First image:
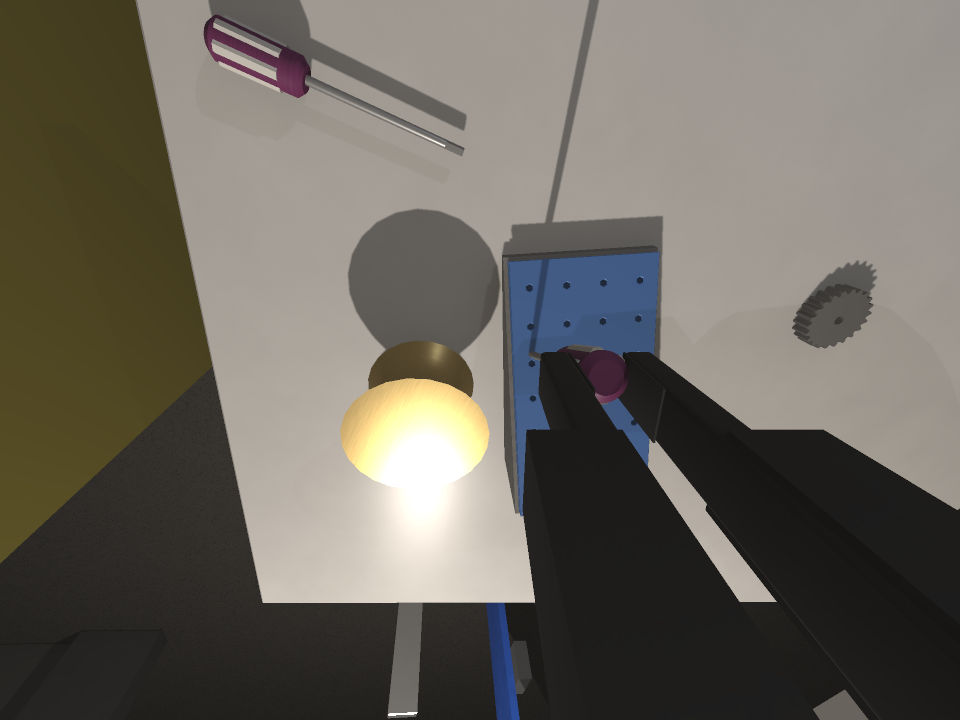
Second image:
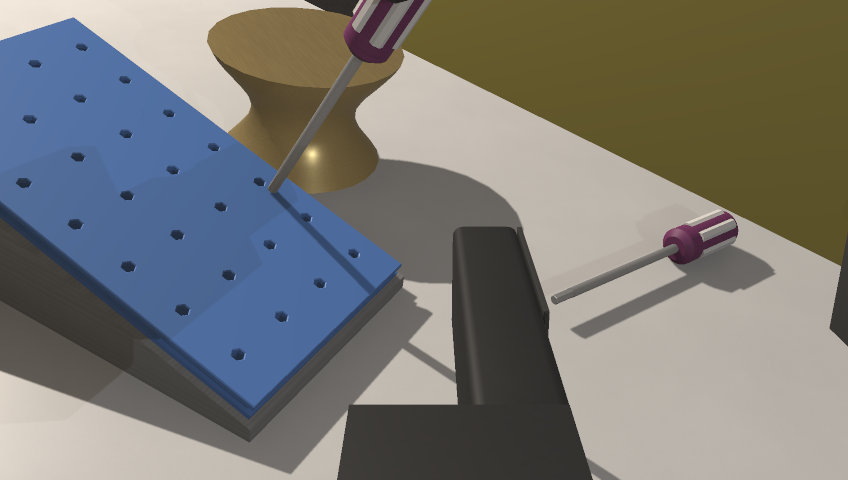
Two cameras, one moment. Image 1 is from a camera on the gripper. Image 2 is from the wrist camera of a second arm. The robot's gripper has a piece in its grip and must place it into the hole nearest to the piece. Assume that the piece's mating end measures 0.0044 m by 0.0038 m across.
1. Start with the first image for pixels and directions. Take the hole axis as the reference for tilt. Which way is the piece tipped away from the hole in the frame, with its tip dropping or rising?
dropping
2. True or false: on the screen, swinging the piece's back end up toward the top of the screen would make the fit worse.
True
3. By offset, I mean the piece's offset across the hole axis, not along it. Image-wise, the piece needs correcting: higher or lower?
Lower
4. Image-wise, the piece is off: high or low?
High
